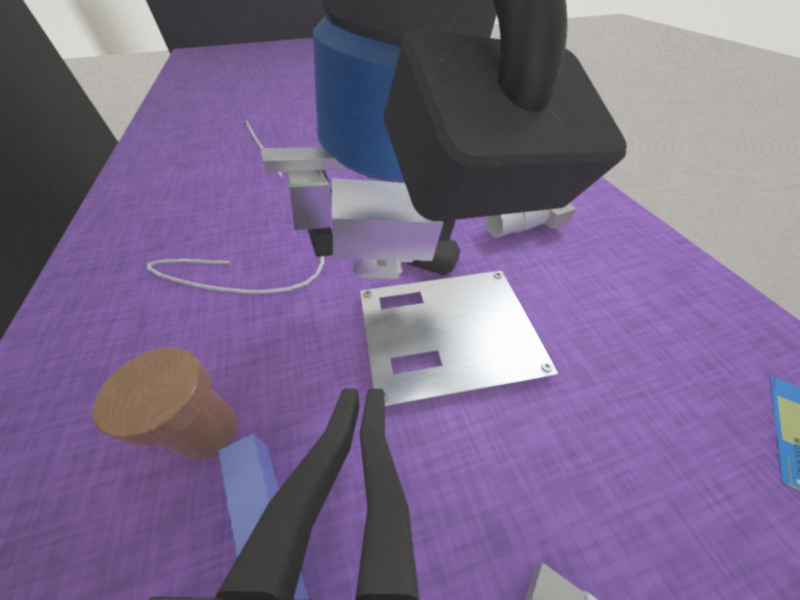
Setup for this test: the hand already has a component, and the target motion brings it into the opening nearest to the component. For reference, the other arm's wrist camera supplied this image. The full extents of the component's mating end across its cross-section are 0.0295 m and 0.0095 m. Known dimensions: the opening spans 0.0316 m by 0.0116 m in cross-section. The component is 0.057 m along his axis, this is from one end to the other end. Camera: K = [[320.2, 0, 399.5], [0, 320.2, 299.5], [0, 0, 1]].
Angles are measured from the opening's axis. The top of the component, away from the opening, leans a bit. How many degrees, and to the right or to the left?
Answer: 9.1° to the right

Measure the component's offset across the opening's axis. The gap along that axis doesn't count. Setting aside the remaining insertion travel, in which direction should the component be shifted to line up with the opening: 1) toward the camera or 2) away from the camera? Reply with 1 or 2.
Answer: 1

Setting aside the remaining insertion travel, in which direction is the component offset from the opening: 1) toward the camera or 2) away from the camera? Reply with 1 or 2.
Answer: 2

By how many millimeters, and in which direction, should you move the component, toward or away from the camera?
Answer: 4.9 mm toward the camera

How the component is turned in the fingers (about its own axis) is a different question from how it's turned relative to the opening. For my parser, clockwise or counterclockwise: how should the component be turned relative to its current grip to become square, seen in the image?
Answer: counterclockwise

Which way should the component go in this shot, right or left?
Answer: It should go right.

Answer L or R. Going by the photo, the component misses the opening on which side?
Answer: L
